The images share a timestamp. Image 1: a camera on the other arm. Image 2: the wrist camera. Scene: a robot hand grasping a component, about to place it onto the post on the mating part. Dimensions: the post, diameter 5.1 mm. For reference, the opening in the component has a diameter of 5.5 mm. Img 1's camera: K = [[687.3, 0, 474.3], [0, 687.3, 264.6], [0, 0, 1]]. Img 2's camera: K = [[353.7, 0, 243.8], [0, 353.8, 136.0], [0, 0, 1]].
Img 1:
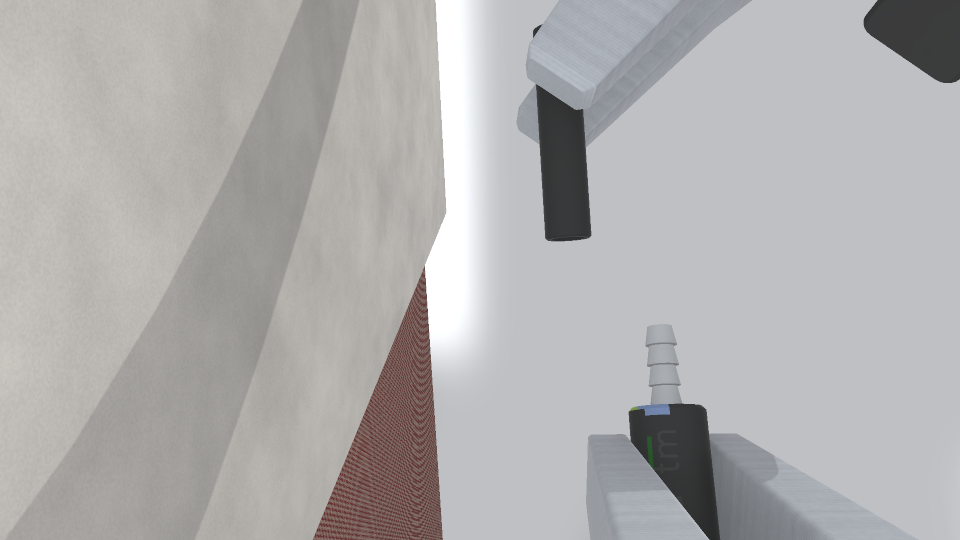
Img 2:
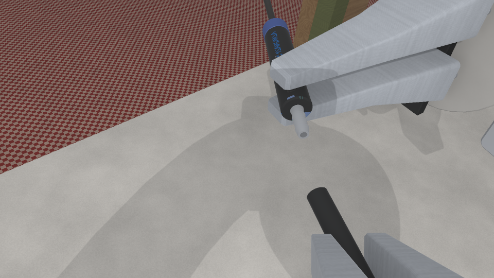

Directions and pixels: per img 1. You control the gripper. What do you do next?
Swing the component's back end 13 degrees away from the camera, pivoting on its leading end. Shift the component 13.9 mm right and 7.1 mm away from the camera. Then push it straight on.
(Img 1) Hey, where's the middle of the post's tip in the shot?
x=659, y=326
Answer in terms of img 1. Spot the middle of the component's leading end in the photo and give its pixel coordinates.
x=568, y=238
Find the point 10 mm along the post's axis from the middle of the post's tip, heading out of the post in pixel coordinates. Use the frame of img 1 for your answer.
x=654, y=269
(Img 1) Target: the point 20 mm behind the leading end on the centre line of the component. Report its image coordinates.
x=561, y=122
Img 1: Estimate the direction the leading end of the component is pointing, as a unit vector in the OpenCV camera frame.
[0.05, 1.00, -0.07]
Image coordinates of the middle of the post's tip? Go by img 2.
x=303, y=134
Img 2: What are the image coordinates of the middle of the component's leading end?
x=316, y=193
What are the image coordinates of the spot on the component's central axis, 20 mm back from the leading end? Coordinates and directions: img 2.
x=343, y=244
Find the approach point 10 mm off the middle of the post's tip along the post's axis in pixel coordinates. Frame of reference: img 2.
x=309, y=156
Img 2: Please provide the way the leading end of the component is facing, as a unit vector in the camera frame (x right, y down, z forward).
[-0.29, -0.71, 0.64]
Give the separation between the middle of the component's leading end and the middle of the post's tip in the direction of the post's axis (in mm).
14.3 mm
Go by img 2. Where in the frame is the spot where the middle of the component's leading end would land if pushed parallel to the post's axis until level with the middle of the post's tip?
x=308, y=162
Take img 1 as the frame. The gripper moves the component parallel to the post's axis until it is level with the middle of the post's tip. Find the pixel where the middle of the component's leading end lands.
x=572, y=322
